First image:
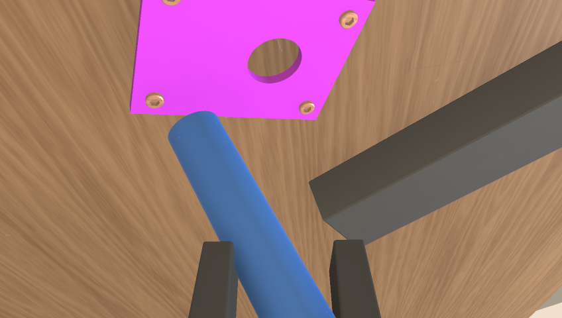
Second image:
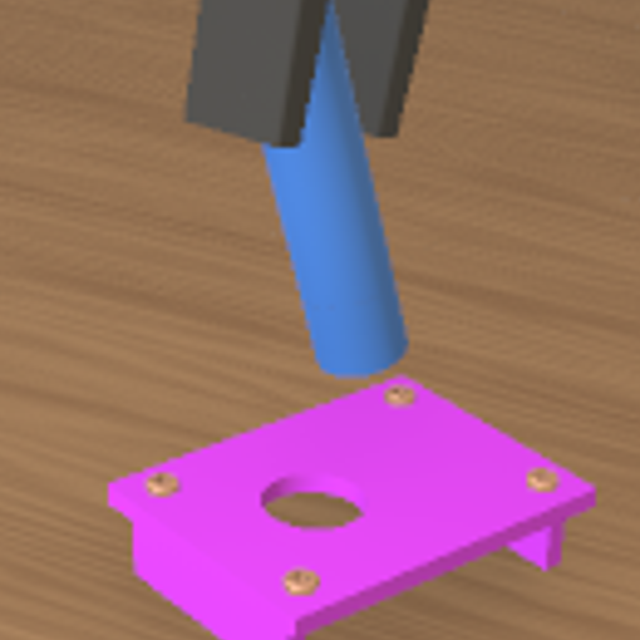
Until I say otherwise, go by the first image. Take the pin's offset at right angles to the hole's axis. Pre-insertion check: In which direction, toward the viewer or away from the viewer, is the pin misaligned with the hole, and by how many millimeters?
Away from the viewer, 4 mm
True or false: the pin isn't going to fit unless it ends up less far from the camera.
True
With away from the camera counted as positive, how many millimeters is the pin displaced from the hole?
4 mm
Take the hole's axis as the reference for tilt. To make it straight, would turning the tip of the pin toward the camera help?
No
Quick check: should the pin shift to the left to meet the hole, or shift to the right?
It should shift to the right.
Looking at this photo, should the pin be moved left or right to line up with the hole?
It should be moved right.
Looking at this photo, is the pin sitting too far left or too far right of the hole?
It's sitting too far left.
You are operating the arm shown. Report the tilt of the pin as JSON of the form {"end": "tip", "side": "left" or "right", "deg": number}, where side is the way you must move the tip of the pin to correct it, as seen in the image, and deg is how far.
{"end": "tip", "side": "right", "deg": 13}
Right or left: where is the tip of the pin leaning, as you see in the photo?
left
